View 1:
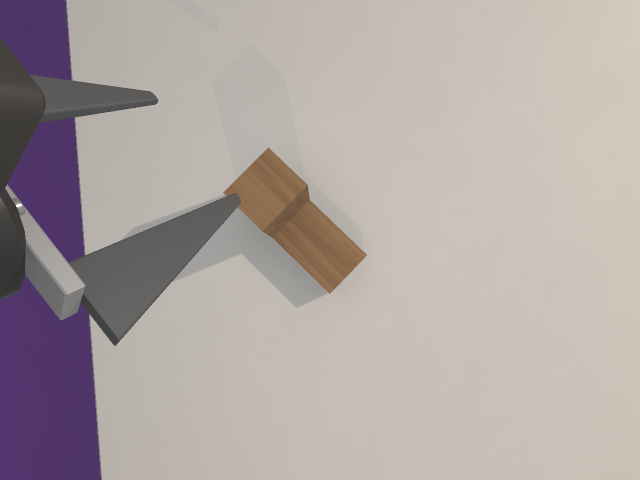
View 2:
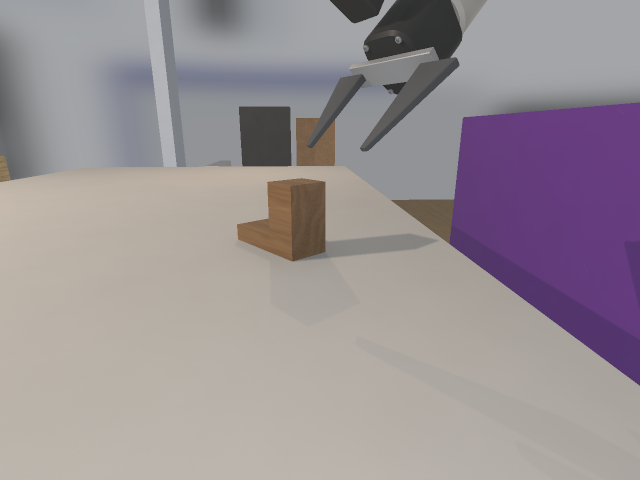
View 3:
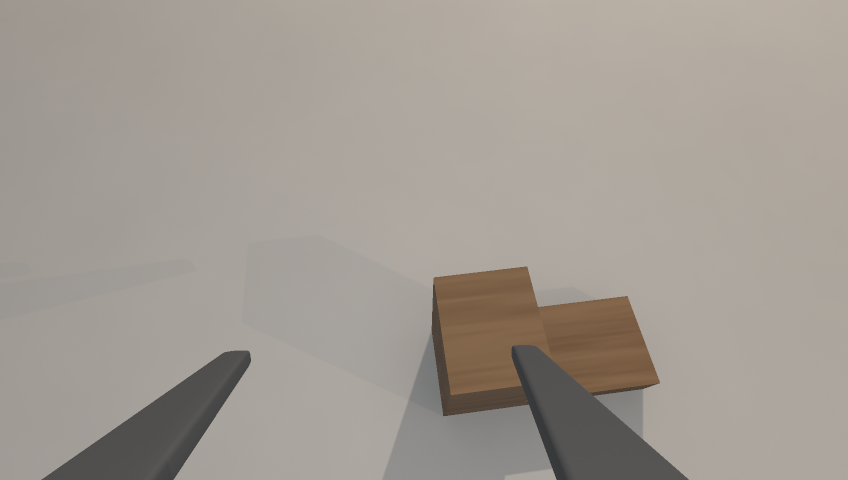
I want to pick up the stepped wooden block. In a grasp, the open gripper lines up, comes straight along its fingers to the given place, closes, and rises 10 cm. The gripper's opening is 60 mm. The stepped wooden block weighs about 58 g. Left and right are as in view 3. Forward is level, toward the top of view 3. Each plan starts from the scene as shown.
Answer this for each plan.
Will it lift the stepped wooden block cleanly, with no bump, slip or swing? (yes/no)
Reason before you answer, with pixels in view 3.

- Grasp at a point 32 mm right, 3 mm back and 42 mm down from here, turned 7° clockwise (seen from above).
Open fingertips: [400, 382] and [591, 404]
Their height above the table: 46 mm
Way in: clear.
The fingers overlap it by 7 mm from their tips.
They meet a corner or a slope.
That's too steep for friction to hold.
Answer: no

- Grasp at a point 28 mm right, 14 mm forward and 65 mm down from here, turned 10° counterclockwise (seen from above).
Open fingertips: [395, 372] and [547, 342]
Their height above the table: 23 mm
Way in: clear.
The fingers overlap it by 28 mm from their tips.
Width at the pads: 31 mm
Once gripped, the pads press on it head-on.
Weight: about 58 g
Center of mass: [511, 349]
The pads can hold that.
Answer: yes

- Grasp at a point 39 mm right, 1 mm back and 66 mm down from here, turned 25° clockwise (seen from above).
Open fingertips: [429, 364] and [585, 435]
Their height above the table: 22 mm
Way in: clear.
The fingers overlap it by 19 mm from their tips.
They meet a corner or a slope.
That's too steep for friction to hold.
Answer: no

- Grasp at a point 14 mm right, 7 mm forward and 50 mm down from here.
Open fingertips: [349, 369] and [524, 365]
Their height above the table: 38 mm
Way in: a finger hits the stepped wooden block at [537, 387].
Answer: no

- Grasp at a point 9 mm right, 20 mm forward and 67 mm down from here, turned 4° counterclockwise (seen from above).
Open fingertips: [346, 347] and [498, 334]
Their height above the table: 21 mm
Way in: a finger hits the stepped wooden block at [526, 389].
Answer: no
